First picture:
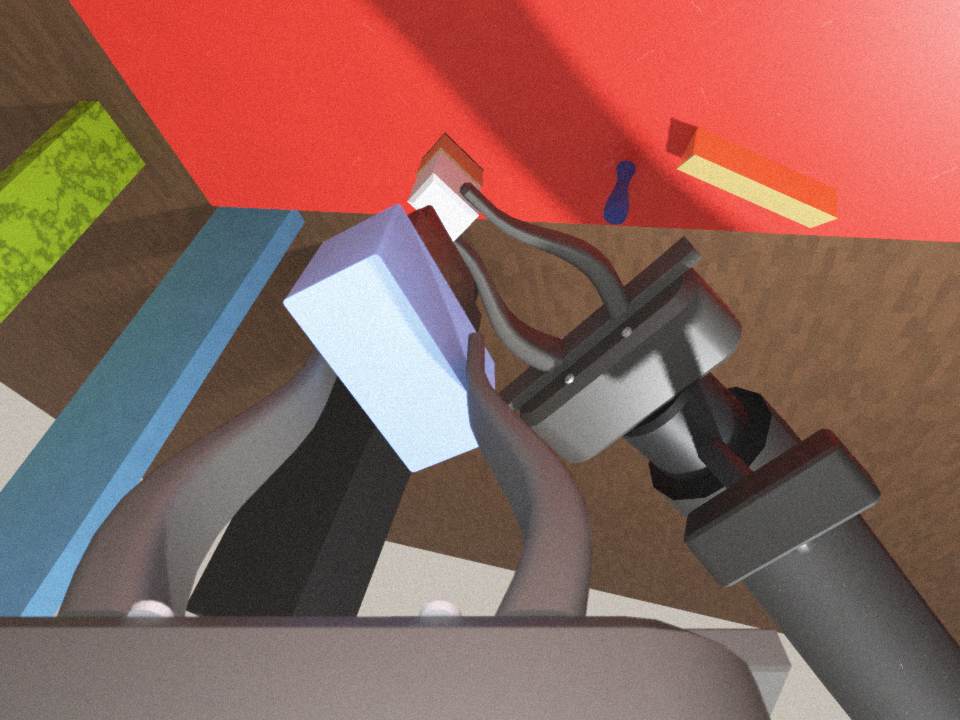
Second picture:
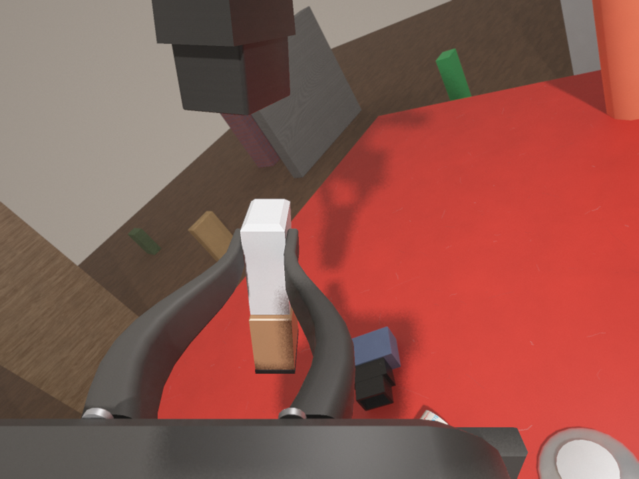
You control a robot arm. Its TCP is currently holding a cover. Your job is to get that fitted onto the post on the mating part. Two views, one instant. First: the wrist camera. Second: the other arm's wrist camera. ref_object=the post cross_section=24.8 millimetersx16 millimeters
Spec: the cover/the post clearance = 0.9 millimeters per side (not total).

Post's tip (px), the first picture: (443, 210)
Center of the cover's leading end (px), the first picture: (425, 257)
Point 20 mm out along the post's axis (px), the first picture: (439, 226)
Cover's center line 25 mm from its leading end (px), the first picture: (418, 287)
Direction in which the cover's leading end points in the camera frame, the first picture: [0.00, -0.52, 0.86]
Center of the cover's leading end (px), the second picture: (240, 101)
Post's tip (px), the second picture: (266, 210)
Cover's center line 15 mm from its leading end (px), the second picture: (235, 52)
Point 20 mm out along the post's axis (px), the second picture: (262, 160)
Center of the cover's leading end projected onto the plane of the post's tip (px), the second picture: (251, 211)
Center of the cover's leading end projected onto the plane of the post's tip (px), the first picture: (434, 220)

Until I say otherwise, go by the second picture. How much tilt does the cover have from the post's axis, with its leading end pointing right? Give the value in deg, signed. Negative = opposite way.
0.0

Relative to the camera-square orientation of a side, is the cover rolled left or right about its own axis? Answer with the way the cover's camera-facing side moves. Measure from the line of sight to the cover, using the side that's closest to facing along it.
Left

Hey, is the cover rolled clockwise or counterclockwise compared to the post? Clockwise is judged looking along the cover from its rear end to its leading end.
Clockwise

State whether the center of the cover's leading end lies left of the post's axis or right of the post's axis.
Left

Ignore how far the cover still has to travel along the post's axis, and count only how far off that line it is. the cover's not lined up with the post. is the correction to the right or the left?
to the right

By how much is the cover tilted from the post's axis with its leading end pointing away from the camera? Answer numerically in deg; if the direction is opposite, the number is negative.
0.0

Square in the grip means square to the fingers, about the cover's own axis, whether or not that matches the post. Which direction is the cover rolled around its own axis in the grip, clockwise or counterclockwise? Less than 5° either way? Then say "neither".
Counterclockwise
